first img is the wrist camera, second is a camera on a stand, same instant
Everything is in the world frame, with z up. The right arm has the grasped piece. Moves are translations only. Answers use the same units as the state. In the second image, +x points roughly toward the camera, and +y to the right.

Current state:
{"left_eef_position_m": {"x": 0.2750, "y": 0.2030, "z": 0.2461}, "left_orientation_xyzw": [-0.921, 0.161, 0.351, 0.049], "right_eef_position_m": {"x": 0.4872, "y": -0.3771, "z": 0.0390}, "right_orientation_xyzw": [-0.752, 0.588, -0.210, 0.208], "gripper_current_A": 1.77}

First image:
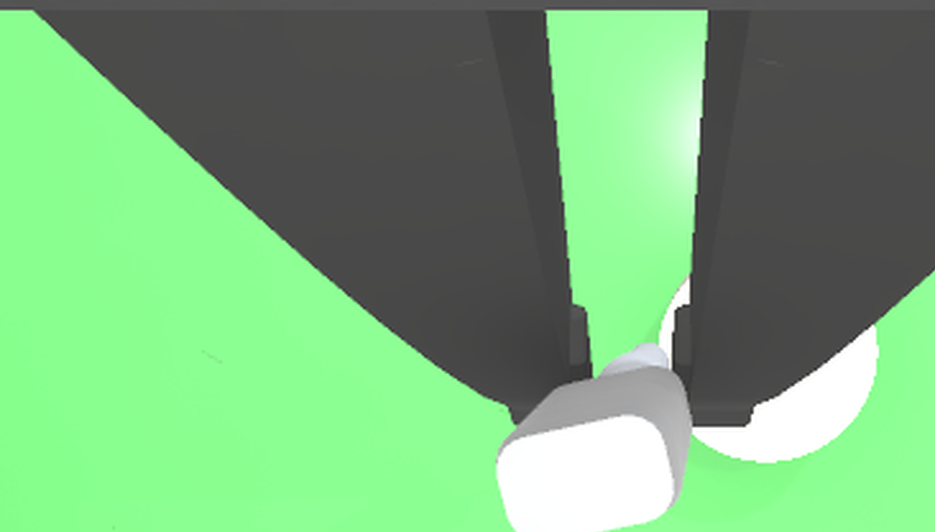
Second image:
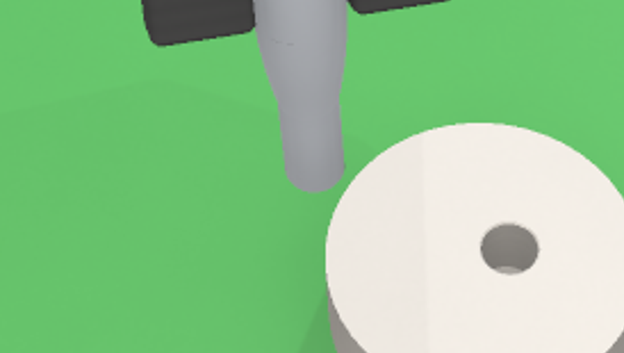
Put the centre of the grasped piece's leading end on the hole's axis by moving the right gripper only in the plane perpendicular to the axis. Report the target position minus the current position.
{"x": -0.0024, "y": 0.0216, "z": 0.0000}
